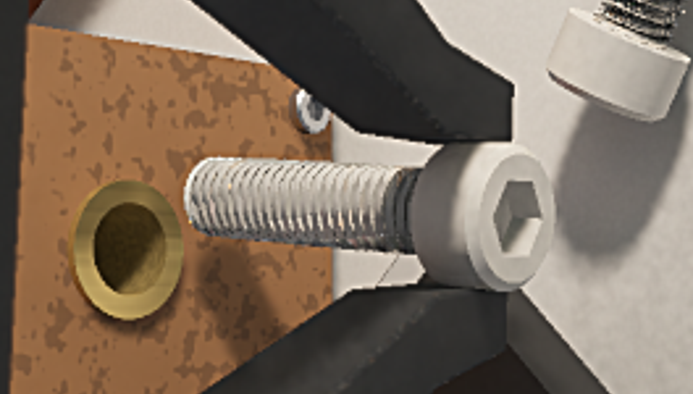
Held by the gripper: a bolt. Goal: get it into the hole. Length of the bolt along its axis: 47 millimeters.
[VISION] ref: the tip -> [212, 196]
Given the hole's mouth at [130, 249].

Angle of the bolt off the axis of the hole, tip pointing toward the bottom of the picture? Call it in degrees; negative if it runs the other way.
-6

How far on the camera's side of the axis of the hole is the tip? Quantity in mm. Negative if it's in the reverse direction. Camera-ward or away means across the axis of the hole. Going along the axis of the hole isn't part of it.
-10.3

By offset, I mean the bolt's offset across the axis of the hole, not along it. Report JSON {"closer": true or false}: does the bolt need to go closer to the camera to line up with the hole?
{"closer": true}
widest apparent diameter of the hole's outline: 93 px
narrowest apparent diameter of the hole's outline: 73 px
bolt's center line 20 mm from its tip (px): [331, 205]
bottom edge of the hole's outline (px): [133, 295]
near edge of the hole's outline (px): [93, 251]
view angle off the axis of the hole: 40 deg
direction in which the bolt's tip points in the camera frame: [-0.78, -0.03, 0.62]
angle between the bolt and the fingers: 71 deg
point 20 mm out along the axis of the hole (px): [248, 243]
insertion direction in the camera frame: [-0.78, 0.07, 0.62]
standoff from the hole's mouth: 3.6 mm
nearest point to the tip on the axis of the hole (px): [150, 248]
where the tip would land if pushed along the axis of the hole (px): [192, 198]
